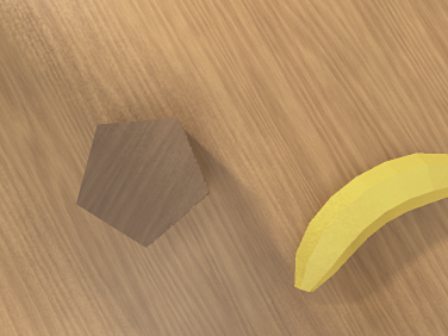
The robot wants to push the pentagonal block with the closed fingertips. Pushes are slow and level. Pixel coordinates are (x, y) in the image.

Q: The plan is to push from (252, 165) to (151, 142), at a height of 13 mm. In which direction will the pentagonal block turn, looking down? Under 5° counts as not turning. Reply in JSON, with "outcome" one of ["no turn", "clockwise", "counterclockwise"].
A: {"outcome": "counterclockwise"}
